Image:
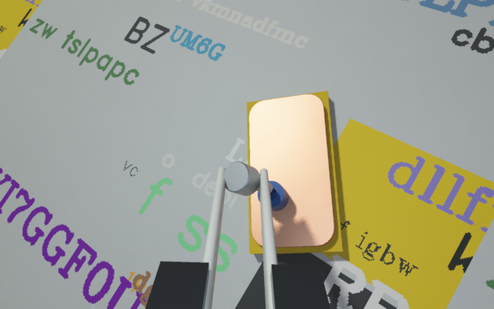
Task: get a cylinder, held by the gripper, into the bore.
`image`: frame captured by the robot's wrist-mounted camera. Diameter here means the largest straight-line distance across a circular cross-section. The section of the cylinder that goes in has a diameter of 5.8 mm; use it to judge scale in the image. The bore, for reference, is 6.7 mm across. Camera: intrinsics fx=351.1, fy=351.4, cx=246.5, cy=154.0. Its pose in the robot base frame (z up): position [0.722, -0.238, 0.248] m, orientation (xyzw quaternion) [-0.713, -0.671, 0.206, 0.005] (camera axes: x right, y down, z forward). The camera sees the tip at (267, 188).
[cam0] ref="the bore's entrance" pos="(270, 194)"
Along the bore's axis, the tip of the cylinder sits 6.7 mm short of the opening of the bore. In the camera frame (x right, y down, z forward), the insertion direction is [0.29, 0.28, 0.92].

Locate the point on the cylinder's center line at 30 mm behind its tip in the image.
(236, 176)

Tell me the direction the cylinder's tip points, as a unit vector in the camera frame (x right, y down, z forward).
[0.50, 0.25, 0.83]

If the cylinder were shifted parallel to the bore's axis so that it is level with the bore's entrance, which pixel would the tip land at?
(270, 190)

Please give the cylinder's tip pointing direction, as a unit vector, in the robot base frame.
[0.00, 0.23, -0.97]

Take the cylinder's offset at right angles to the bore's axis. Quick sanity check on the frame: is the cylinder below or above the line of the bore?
Above

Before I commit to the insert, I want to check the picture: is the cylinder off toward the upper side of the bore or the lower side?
It's off toward the upper side in the picture.

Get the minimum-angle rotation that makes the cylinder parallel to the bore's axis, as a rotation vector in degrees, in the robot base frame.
[-13, 0, 0]

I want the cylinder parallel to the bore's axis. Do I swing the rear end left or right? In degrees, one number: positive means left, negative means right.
-13.3

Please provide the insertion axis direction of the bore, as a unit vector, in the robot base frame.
[0.00, 0.00, -1.00]

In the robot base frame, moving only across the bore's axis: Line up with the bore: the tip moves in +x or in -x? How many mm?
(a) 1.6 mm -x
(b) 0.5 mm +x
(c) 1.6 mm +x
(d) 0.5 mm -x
c
